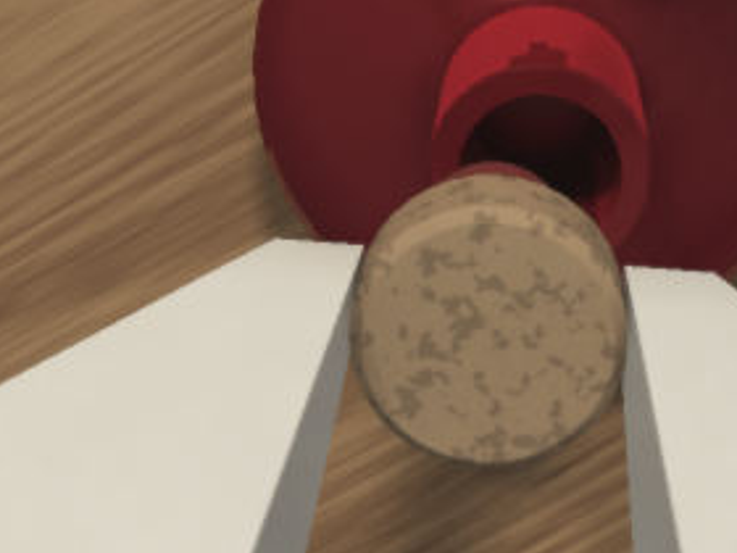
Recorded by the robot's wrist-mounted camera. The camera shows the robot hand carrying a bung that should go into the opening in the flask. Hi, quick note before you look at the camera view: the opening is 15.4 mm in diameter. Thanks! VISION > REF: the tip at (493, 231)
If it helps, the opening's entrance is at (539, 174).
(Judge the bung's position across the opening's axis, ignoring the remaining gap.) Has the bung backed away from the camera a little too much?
Yes
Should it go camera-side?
Yes.
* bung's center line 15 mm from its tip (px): (490, 299)
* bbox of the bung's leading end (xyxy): [420, 162, 564, 299]
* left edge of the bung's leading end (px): (420, 228)
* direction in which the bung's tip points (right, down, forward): [0.00, -0.18, 0.98]
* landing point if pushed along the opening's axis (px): (496, 189)
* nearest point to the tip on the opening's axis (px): (539, 215)
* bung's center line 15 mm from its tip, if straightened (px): (487, 299)
